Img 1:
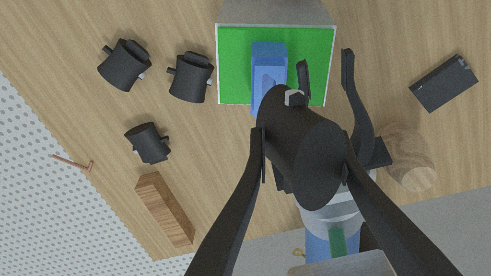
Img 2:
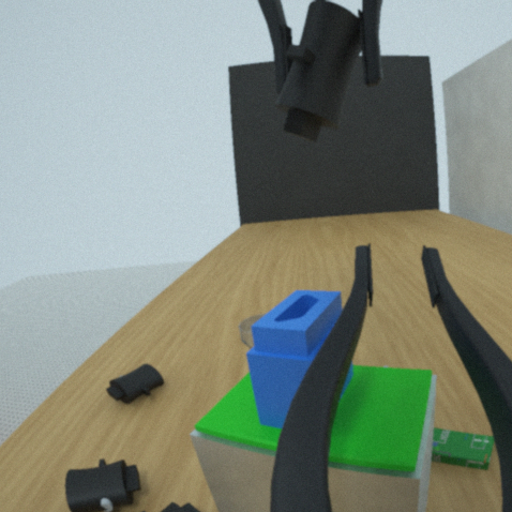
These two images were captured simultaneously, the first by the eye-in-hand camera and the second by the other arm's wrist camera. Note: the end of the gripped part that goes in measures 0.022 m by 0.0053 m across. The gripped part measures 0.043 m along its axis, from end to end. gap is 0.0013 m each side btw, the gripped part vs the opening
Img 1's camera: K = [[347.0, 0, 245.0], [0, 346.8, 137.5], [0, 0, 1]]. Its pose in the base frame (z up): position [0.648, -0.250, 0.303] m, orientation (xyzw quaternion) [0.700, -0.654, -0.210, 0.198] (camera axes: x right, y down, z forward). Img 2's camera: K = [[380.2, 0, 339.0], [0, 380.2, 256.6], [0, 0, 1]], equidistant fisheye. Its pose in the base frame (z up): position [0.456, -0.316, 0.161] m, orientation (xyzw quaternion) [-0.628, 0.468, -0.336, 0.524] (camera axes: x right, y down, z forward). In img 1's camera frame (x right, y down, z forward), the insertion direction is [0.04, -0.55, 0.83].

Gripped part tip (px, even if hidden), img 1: (271, 117)
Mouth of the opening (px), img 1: (268, 93)
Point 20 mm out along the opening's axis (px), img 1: (269, 109)
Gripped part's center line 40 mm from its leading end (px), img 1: (315, 164)
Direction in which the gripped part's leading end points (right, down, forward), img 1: [-0.30, -0.44, 0.85]
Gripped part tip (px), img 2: (302, 137)
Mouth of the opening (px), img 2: (300, 307)
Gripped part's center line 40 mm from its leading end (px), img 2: (336, 30)
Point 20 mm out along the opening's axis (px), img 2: (293, 246)
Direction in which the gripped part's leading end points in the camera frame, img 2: [-0.29, 0.93, 0.22]
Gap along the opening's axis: 54.1 mm
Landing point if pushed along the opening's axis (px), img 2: (315, 292)
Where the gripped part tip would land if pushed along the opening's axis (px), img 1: (269, 69)
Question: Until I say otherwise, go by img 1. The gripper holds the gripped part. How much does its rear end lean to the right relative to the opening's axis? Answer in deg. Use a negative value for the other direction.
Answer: 20
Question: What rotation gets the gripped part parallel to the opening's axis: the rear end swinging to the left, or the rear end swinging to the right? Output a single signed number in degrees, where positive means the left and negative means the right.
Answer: 20
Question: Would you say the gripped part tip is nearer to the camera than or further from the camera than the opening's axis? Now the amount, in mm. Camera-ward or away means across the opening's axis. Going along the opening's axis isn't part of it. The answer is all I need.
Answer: Nearer, 15.1 mm
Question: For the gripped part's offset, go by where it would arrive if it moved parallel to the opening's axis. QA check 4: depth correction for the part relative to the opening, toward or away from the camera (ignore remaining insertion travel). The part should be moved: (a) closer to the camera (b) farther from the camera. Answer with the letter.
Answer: b
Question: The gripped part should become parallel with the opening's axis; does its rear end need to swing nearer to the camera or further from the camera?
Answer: Further
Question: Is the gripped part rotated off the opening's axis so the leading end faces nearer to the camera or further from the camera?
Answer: Further
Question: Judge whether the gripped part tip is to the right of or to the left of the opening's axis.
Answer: Right
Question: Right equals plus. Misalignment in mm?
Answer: 0.9 mm
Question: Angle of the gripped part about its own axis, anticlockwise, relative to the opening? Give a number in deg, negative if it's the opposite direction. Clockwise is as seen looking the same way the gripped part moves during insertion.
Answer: 0
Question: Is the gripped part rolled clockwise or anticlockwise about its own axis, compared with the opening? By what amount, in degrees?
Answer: 0°
